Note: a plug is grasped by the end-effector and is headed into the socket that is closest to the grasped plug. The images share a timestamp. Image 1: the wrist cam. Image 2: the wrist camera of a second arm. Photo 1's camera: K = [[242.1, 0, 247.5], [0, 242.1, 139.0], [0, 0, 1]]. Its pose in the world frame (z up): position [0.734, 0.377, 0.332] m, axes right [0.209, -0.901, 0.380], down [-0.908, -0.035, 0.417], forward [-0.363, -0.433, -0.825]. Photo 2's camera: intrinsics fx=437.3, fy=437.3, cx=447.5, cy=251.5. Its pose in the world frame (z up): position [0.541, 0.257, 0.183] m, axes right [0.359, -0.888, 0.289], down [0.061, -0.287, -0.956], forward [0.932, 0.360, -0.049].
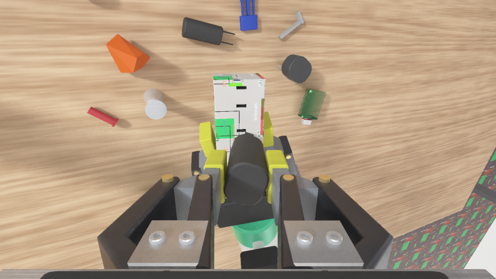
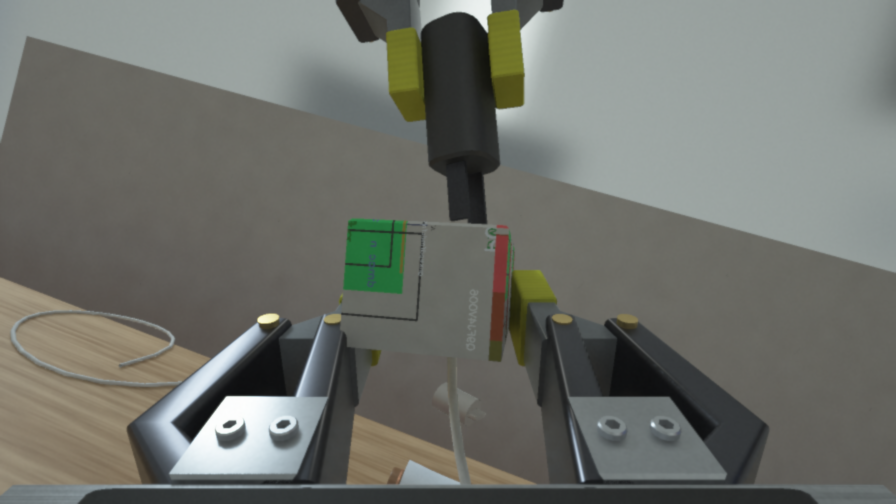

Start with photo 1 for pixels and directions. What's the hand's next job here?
Tilt the plug's back end 7° right and 7° away from the camera, pivoting on its tip. Turn it 19° counterclockwise, as seen from its back end. Move the plug 0.0028 m left and 0.0016 m towards the camera. Then guide it straight in.
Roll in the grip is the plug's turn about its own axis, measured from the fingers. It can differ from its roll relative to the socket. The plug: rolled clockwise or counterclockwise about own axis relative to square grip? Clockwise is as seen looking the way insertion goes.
clockwise
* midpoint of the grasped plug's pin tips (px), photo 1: [246, 141]
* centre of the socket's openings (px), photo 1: [241, 138]
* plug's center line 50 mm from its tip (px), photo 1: [246, 172]
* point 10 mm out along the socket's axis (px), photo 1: [243, 144]
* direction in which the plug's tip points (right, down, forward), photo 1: [-0.01, -0.32, 0.95]
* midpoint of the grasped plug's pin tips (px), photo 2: [469, 223]
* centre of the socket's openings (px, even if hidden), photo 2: [458, 237]
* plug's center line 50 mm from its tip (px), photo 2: [458, 73]
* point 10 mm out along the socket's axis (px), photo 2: [460, 206]
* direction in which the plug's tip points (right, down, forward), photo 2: [0.07, 0.99, -0.15]
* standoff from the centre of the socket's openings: 0.0046 m
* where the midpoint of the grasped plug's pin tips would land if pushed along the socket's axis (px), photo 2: [468, 238]
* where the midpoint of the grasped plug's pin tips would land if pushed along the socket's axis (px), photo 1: [245, 139]
